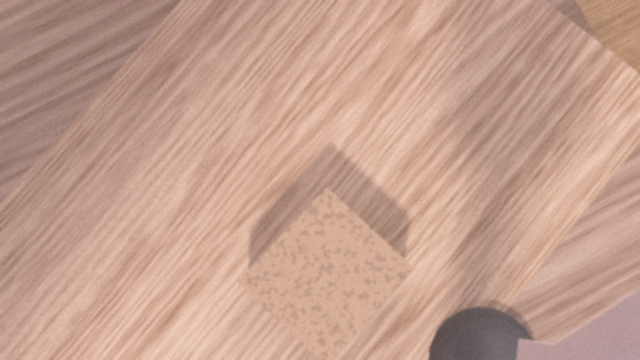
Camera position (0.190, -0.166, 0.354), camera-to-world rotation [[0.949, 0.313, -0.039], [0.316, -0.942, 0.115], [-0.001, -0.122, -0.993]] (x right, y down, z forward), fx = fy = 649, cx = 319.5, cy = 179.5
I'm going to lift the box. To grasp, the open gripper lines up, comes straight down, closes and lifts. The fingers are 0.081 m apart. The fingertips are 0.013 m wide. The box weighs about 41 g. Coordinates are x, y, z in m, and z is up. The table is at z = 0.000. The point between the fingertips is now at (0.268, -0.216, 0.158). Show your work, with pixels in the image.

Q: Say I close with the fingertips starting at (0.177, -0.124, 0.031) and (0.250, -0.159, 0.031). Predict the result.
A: Open fingertips: (322, 171) and (440, 285)
Their height above the table: 0.031 m
Way in: clear.
The fingers overlap it by 0.017 m from their tips.
They meet a corner or a slope.
That's too steep for friction to hold.
Answer: It slips out as the fingers close.
